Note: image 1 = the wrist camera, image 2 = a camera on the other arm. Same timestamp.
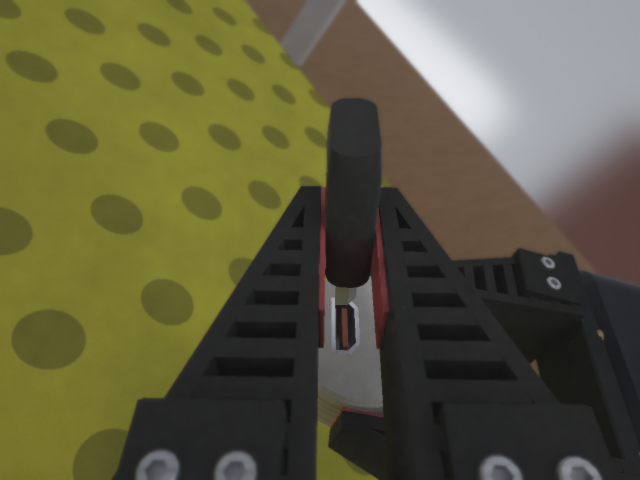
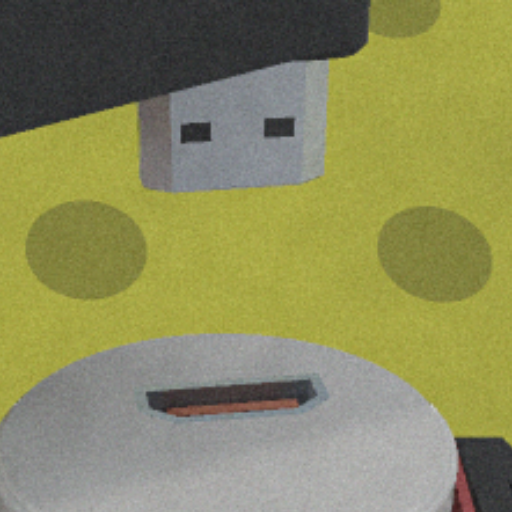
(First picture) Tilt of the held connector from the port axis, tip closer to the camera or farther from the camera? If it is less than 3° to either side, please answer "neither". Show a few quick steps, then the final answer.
Tip at (344, 279)
30 mm back along its center line: (351, 173)
If it were straight, that would be at (361, 173)
The difference has a component of 1.6 px closer to the camera
At about 3.52 px/mm, that's 1.6 / 3.52 = 0.5 mm
Its tail end leans asin(0.5 / 30) = 1° that way, so its tip points farther from the camera
Answer: neither
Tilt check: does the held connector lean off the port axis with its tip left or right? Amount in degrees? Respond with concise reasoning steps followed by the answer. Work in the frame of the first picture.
Tip at (344, 279)
30 mm back along its center line: (351, 173)
If it were straight, that would be at (361, 173)
The difference has a component of 9.4 px left
At about 5.66 px/mm, that's 9.4 / 5.66 = 1.7 mm
Its tail end leans asin(1.7 / 30) = 3° that way, so its tip points right
Answer: Right, 3°
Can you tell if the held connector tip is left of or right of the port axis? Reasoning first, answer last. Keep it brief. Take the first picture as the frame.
Tip at (344, 279), port at (345, 324)
Gap along the axis ≈ 17.8 mm
Pushed straight in, it lands at (337, 324)
Its miss has a component of 7.4 px left
Scale that way ≈ 4.02 px/mm
Offset = 7.4 / 4.02 = 1.8 mm
Answer: Left
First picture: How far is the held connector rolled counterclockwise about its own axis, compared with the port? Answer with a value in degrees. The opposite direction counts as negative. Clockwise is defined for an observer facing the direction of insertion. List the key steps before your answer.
Across its tip, its midline runs from (334, 279) to (355, 280)
Matched to the port, that would run from (334, 279) to (355, 279)
So it's rolled about 0°
Answer: 0
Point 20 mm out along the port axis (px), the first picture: (354, 273)
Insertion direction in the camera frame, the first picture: [-0.06, 0.69, 0.72]
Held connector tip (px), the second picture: (232, 182)
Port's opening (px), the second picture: (233, 399)
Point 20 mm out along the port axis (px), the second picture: (237, 159)
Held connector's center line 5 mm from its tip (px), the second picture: (232, 113)
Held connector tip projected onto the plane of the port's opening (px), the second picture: (229, 389)
